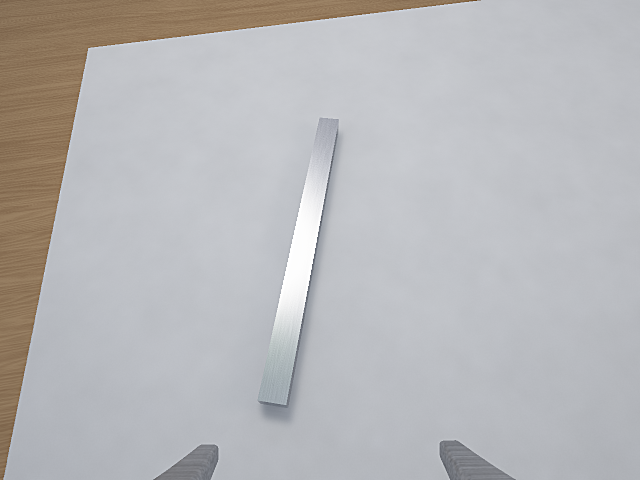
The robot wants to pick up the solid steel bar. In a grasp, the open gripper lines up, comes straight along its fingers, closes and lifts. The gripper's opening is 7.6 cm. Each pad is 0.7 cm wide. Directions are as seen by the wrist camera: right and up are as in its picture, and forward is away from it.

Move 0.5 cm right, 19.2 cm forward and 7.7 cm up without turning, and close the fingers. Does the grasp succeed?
Yes.

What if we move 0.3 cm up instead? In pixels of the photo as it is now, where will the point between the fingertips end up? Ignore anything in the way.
[328, 440]

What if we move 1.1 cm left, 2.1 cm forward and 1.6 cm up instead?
[300, 383]

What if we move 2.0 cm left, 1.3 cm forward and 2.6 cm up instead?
[273, 364]

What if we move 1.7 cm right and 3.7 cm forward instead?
[365, 406]

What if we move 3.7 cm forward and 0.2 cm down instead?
[327, 410]

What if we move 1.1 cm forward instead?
[327, 435]

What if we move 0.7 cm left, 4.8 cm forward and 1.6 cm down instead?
[311, 430]

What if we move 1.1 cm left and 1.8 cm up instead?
[295, 399]
